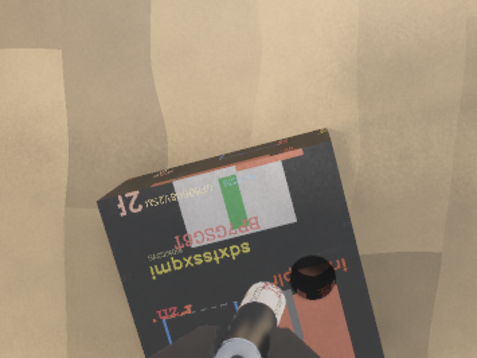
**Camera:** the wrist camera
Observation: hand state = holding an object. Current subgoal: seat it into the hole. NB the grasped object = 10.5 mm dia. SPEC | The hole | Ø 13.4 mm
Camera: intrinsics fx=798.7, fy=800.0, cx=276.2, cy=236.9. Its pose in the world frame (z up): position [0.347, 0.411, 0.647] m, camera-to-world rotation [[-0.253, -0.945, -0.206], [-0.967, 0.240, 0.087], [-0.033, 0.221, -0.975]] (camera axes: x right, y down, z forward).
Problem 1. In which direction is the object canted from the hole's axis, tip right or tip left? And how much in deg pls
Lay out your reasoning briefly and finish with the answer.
Tip at (265, 300)
30 mm back along its center line: (248, 339)
If it were straight, that would be at (259, 340)
The difference has a component of 11.3 px left
At about 4.47 px/mm, that's 11.3 / 4.47 = 2.5 mm
Its rear end leans asin(2.5 / 30) = 5° that way, so its tip points right
=> 5° right
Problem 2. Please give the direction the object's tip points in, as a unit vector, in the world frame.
[-0.03, -0.08, -1.00]
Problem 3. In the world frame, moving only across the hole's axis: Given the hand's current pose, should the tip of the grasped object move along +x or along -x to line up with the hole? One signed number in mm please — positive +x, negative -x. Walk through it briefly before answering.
Move right ≈ 12.6 mm, along [-0.30, -0.95, 0.00]
Move to the far side ≈ 0.5 mm, along [-0.95, 0.30, 0.00]
x: 12.6 × -0.3 + 0.5 × -0.95 = -4.3 mm
=> -4.3
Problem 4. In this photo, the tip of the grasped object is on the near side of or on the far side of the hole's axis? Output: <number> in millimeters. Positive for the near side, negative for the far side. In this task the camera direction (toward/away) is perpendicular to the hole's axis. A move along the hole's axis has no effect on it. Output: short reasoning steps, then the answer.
Tip at (265, 300), hole at (312, 278)
Gap along the axis ≈ 25.8 mm
Pushed straight in, it lands at (269, 274)
Its miss has a component of 1.8 px to the near side
Scale that way ≈ 3.31 px/mm
Offset = 1.8 / 3.31 = 0.5 mm
=> +0.5
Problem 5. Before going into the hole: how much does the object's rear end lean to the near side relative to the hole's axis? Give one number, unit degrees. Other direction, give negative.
0
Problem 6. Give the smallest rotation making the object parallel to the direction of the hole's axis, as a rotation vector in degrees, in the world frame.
[5, -2, 0]
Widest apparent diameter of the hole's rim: 46 px
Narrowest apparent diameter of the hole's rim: 44 px
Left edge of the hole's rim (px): (290, 277)
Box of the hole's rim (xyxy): [290, 256, 335, 300]
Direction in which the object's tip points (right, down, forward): [0.12, -0.21, 0.97]
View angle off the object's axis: 19°
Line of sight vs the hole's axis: 16°
